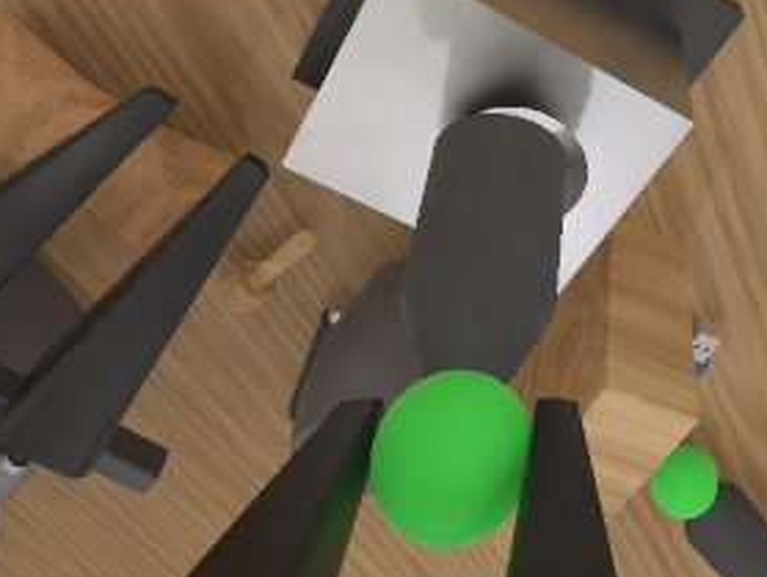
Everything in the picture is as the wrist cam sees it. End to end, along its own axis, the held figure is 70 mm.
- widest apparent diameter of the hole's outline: 148 px
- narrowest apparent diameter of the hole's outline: 120 px
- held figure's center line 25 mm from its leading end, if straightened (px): (481, 236)
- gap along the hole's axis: 3.9 mm
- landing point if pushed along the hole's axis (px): (504, 146)
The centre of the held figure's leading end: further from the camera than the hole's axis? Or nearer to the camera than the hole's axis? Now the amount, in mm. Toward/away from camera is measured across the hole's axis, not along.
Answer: 5.5 mm nearer
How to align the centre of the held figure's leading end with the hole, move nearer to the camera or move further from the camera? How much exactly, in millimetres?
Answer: 5.5 mm further
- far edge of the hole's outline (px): (501, 227)
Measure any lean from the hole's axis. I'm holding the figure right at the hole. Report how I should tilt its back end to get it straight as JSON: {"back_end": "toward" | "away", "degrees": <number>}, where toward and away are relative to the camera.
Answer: {"back_end": "toward", "degrees": 16.2}
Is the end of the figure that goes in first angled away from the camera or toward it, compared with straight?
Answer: toward
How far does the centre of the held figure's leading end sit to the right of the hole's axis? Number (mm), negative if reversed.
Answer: -3.3
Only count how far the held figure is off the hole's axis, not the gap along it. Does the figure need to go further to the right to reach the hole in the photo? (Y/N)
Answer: Y
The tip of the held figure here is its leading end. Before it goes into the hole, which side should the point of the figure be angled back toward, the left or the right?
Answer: It should be angled back toward the right.
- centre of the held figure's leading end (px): (501, 156)
